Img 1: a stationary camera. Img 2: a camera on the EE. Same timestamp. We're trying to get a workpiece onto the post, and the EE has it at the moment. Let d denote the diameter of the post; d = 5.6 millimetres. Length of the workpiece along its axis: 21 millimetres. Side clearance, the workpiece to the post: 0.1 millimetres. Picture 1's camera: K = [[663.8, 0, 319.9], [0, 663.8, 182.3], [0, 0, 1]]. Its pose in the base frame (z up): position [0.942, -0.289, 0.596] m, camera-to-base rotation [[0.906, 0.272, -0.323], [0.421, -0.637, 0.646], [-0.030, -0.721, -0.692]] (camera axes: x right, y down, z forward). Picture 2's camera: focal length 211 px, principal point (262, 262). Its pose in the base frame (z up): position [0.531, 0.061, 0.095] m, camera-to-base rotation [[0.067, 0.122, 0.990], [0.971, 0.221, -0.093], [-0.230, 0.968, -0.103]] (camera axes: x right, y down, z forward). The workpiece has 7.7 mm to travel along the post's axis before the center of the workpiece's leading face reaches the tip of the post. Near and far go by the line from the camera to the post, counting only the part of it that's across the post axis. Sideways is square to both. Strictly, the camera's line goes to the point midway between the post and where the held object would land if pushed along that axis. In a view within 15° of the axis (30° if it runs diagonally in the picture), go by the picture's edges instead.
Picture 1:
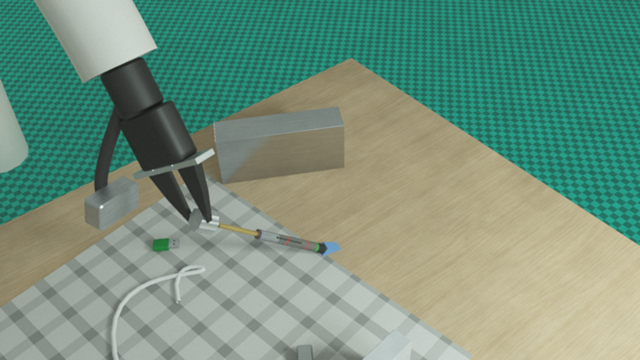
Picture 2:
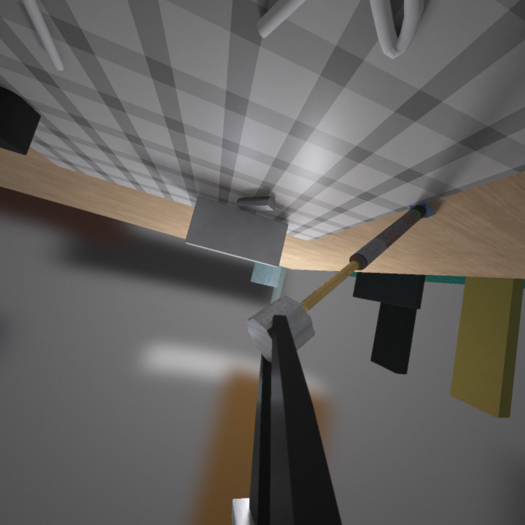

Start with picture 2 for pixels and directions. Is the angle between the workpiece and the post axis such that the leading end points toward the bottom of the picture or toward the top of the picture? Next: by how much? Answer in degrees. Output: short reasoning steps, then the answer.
Leading end at (295, 317)
20 mm back along its center line: (263, 341)
If it were straight, that would be at (265, 343)
The difference has a component of 1.9 px toward the top of the picture
At about 2.37 px/mm, that's 1.9 / 2.37 = 0.8 mm
Its tail end leans asin(0.8 / 20) = 2° that way, so its leading end points toward the bottom of the picture
So: 2 deg down
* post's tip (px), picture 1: (218, 225)
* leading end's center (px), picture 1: (212, 222)
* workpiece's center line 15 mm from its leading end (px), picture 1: (200, 220)
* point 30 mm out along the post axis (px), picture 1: (193, 219)
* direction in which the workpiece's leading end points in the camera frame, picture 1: [0.72, 0.19, 0.67]
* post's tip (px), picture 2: (304, 306)
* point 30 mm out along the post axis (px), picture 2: (259, 344)
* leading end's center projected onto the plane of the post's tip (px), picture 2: (305, 308)
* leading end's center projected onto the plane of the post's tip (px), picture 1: (218, 223)
